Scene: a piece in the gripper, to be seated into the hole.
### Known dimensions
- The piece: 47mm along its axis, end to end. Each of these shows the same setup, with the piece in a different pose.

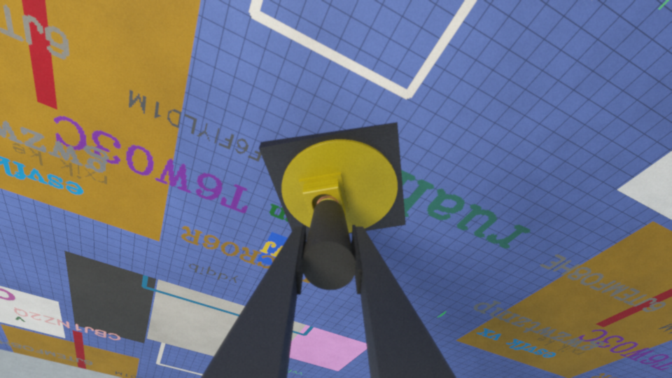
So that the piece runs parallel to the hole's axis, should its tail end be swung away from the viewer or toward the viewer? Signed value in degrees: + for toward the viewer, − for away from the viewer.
-13
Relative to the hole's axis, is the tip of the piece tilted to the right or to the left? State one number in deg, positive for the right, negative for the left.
0
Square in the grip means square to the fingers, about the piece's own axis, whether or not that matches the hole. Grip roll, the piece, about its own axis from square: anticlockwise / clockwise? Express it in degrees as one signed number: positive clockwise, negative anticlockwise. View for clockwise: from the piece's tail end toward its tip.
-15
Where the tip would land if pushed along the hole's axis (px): x=329, y=206

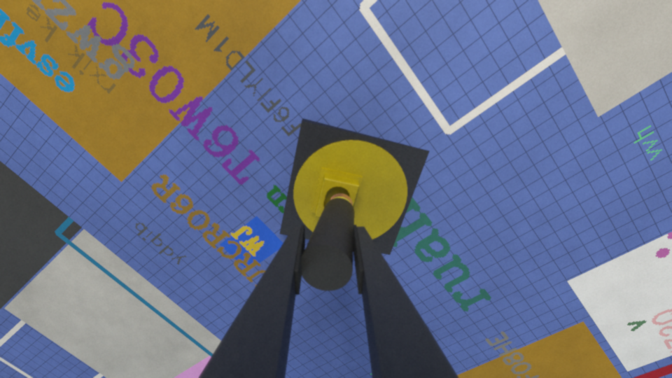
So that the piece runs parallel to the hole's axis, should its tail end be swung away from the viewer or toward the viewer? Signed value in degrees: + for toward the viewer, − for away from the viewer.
3
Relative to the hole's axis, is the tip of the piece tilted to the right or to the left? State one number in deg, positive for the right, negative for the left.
9
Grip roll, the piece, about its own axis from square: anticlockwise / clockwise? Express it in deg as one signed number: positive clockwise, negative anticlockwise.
9
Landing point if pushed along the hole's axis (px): x=340, y=203
